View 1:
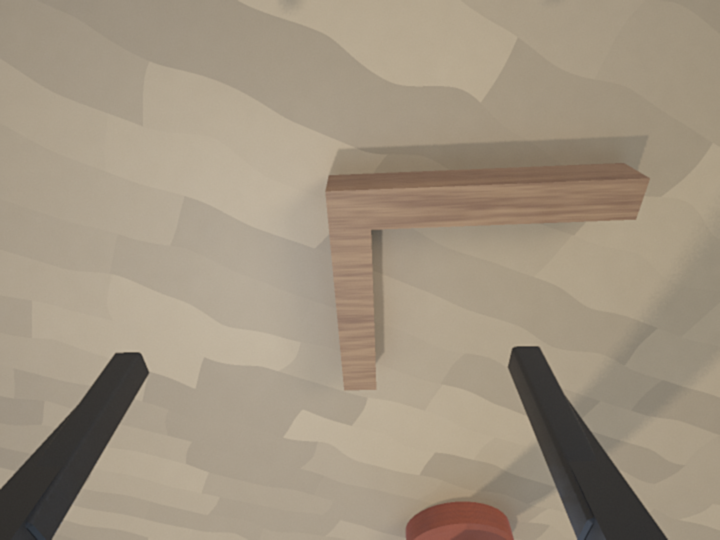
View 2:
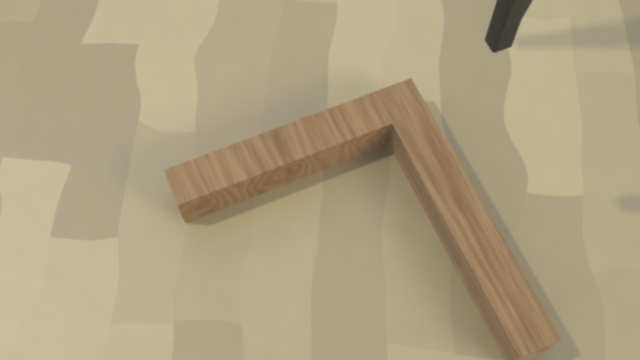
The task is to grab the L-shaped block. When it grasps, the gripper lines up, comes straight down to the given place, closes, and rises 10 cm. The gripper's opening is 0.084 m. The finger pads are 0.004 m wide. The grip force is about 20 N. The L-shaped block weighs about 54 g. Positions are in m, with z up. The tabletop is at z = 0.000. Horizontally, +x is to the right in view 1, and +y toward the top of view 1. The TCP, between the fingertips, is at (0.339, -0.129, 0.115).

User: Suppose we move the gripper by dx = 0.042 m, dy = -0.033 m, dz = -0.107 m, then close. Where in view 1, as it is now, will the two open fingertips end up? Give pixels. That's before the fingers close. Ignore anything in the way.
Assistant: (346, 254) and (517, 250)

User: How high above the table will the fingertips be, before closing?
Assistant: 0.008 m

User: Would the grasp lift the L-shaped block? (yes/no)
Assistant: no

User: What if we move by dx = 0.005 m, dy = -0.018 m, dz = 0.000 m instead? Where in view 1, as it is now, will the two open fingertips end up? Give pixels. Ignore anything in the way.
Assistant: (186, 413) and (515, 409)

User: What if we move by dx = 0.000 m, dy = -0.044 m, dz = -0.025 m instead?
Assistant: (214, 402) and (462, 399)

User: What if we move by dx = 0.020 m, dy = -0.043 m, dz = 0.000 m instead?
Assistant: (258, 470) and (551, 468)
